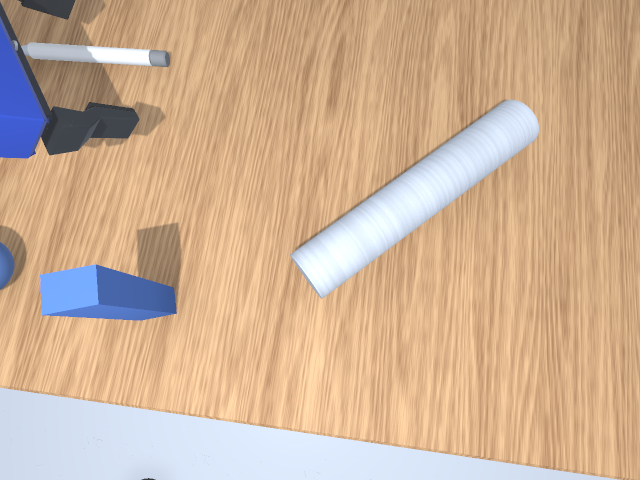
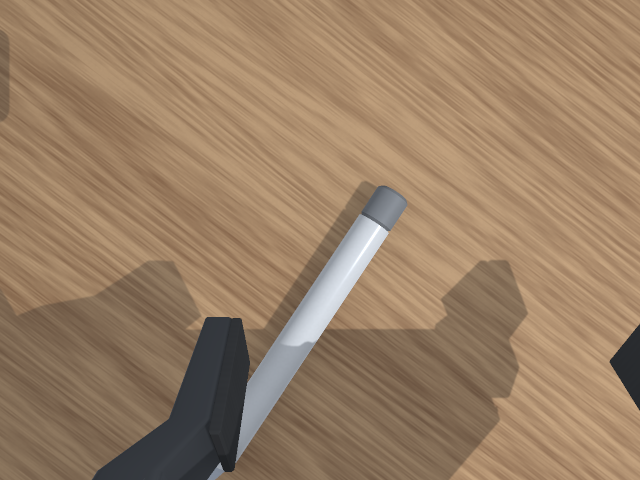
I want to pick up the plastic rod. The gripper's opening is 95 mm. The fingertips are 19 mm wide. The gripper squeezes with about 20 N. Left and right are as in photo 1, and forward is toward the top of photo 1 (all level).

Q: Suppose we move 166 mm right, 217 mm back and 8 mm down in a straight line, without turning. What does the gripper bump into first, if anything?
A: The tall block
